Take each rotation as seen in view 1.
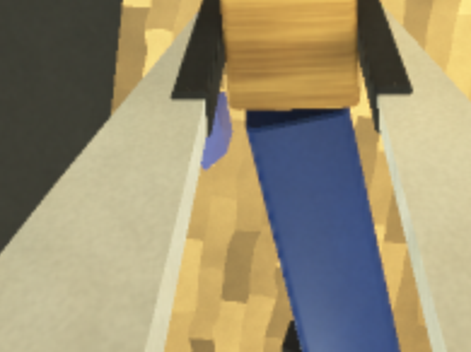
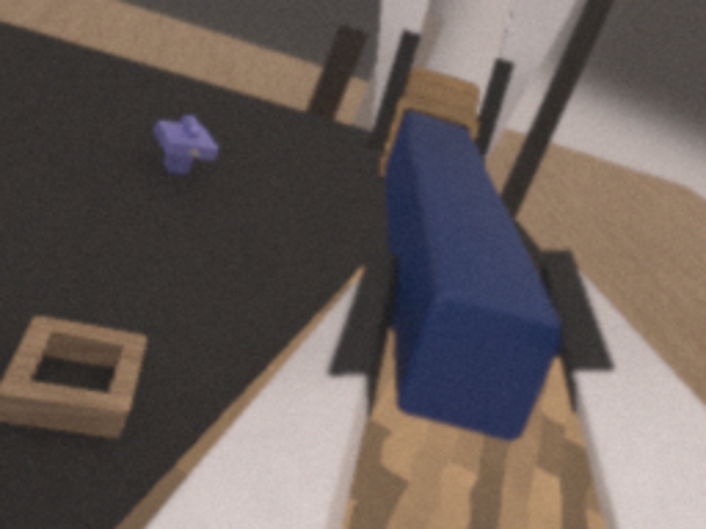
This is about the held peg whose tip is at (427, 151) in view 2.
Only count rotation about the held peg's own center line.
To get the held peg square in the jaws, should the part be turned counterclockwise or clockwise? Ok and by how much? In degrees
clockwise, 23°

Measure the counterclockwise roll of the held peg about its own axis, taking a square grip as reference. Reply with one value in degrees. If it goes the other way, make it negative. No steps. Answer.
23

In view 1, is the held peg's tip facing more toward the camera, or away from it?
toward
